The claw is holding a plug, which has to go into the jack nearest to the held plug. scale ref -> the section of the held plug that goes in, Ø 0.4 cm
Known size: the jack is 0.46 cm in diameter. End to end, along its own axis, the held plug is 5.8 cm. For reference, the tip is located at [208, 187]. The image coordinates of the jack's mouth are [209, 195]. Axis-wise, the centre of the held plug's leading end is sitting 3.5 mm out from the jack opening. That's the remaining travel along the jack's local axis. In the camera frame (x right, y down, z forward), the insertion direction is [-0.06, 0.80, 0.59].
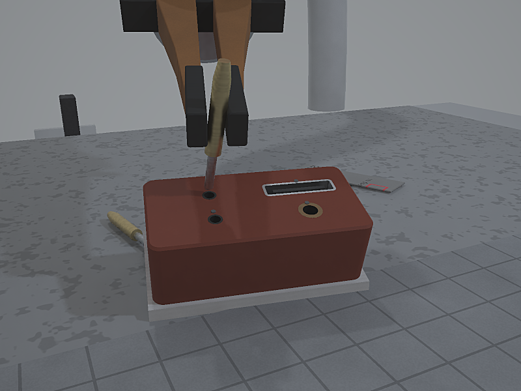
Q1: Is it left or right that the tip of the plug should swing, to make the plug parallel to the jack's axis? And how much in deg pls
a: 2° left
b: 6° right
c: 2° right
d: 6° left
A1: b

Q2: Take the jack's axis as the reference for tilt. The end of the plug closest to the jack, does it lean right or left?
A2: It leans left.
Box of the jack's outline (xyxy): [204, 192, 214, 198]
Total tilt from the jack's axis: 6°
